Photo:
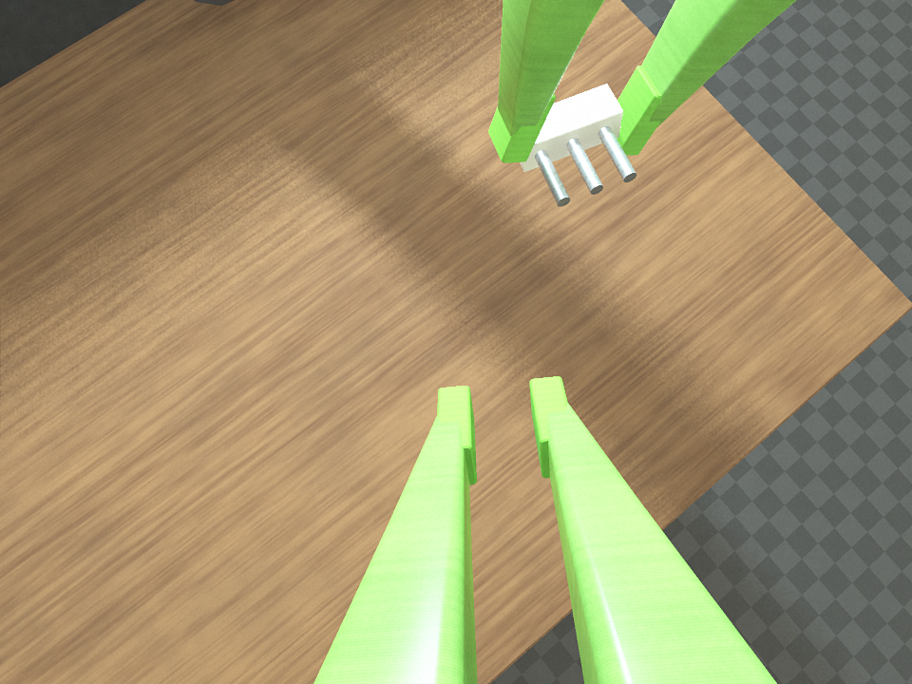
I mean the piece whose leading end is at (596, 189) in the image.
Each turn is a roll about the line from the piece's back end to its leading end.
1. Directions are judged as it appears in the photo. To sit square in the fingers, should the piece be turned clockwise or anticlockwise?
clockwise

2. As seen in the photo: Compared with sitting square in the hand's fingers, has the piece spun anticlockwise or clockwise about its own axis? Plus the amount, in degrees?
24° anticlockwise
